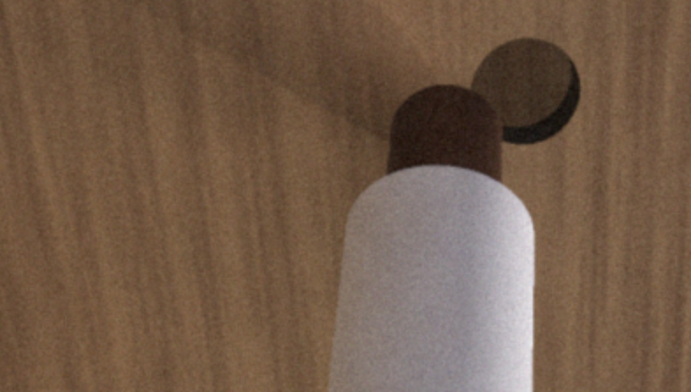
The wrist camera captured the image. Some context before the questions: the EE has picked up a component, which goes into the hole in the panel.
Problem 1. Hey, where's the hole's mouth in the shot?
[525, 92]
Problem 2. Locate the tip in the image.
[447, 123]
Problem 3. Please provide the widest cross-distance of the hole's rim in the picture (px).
112
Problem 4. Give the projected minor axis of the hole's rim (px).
105
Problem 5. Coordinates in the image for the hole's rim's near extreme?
[507, 41]
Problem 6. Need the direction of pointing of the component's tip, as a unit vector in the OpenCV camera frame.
[0.00, -0.73, 0.69]
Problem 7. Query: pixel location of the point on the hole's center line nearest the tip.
[528, 98]
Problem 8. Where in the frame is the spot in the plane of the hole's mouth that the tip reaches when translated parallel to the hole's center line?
[445, 117]
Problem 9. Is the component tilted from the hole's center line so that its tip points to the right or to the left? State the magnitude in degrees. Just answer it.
14 degrees right
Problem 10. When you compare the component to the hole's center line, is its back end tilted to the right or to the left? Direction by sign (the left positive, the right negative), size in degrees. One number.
14
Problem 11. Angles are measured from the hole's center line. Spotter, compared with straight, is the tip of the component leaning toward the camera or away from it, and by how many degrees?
Toward the camera, 16°
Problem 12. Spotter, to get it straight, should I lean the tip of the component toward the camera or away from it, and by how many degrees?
Away from the camera, 16°
